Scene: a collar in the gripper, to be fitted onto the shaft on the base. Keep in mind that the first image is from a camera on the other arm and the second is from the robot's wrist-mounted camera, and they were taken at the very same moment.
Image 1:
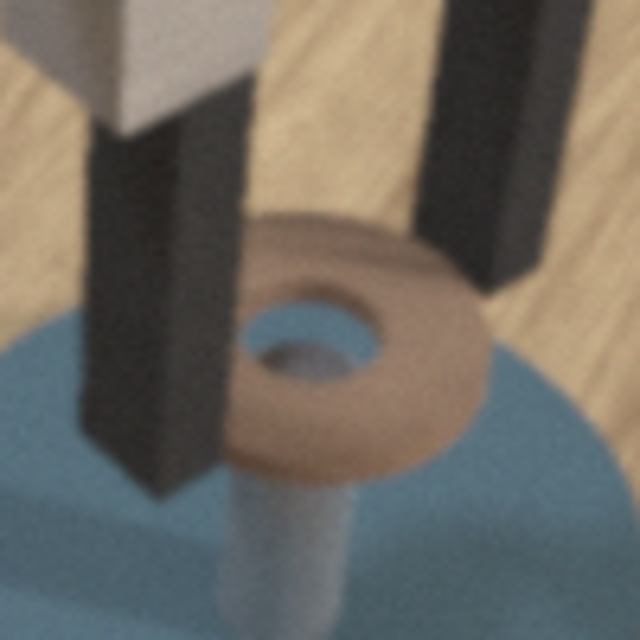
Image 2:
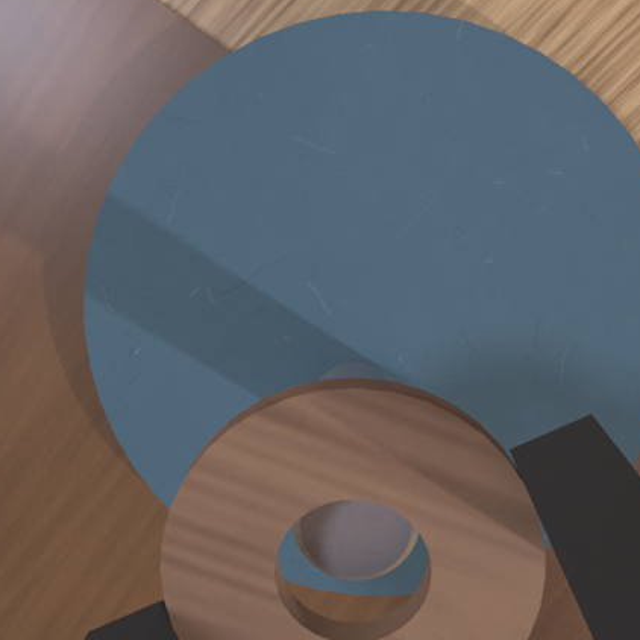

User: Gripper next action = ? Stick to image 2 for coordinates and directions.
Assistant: Shift the collar 0.8 mm towards the camera. Then push it straight on.
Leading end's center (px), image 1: [308, 353]
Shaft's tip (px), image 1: [305, 381]
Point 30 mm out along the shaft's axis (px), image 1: [324, 222]
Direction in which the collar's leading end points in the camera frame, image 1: [-0.05, 0.73, 0.68]
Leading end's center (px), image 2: [353, 554]
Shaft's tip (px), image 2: [356, 525]
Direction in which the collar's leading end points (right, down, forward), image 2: [0.00, -0.19, 0.98]
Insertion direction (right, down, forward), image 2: [0.00, -0.19, 0.98]
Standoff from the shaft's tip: 6.4 mm
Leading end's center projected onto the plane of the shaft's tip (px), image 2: [353, 530]
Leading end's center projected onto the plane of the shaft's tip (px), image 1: [304, 385]
